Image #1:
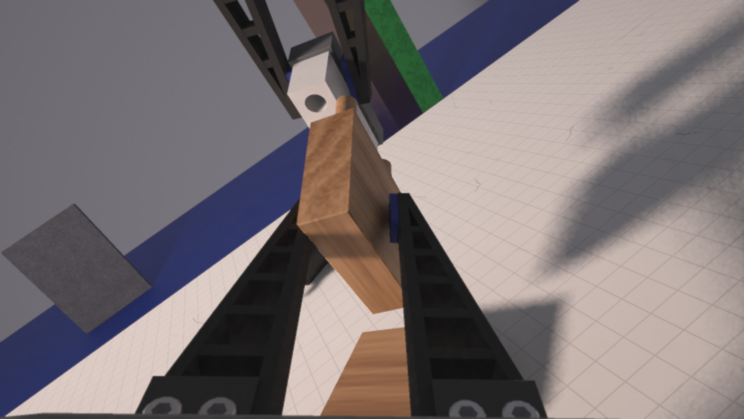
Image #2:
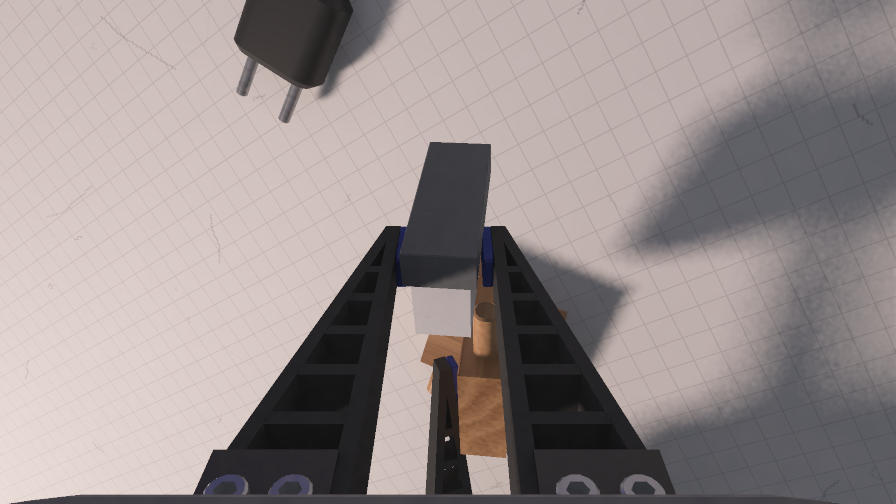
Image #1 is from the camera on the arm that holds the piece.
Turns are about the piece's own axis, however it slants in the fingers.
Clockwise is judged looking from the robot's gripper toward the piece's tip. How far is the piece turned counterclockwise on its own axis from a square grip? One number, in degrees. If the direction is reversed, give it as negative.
24.5
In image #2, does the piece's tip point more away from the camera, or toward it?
Toward
